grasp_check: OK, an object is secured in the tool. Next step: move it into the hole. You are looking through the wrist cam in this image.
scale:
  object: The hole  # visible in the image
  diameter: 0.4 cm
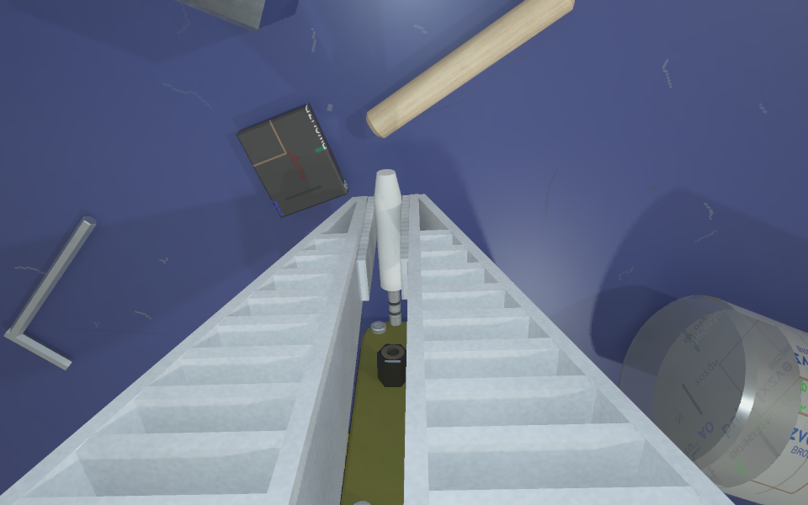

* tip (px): (395, 323)
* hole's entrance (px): (392, 351)
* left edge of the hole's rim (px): (386, 352)
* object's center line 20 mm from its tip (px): (392, 266)
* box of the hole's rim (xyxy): [386, 347, 399, 356]
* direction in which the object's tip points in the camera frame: [0.05, 0.88, 0.48]
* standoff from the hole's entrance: 11 mm
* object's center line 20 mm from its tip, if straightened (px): (395, 265)
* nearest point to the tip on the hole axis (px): (392, 323)
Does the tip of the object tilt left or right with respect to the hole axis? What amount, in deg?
2.7 degrees right
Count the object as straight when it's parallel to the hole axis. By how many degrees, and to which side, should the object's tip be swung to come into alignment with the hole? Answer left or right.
2.7 degrees, left
